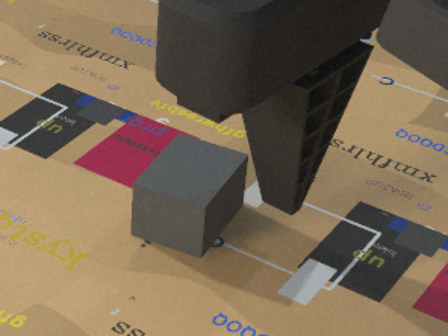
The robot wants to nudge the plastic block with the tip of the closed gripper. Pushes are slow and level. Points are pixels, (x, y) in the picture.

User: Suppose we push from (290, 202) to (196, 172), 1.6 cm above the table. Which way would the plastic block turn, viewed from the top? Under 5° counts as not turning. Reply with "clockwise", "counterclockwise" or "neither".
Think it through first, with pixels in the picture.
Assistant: In the picture, it goes mostly left.
The center of mass is at (189, 194). Projected to the push's height, it's at (190, 186).
The push's line passes above the center of mass.
Pushing left, above the center of mass, turns it counterclockwise.
Answer: counterclockwise
